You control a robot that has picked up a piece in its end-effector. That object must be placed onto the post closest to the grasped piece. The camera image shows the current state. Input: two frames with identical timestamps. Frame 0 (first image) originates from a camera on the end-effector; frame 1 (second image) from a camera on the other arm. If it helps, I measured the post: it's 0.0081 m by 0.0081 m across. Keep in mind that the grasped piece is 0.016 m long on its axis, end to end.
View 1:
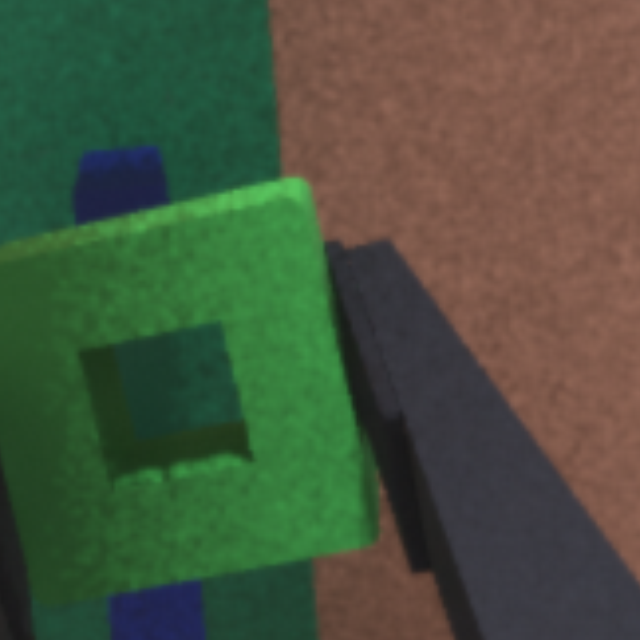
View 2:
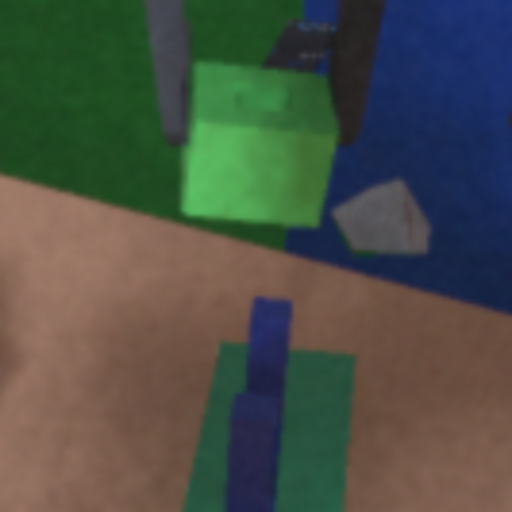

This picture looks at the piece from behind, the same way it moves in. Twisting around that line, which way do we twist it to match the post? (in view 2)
Clockwise.
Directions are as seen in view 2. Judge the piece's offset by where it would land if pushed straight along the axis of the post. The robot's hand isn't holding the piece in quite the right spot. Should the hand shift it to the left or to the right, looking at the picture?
It should shift it to the right.
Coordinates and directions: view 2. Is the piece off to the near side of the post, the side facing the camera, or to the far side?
far
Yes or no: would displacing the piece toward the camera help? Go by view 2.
Yes
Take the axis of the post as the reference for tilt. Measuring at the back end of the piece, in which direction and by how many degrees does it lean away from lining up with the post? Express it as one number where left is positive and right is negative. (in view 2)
-6°
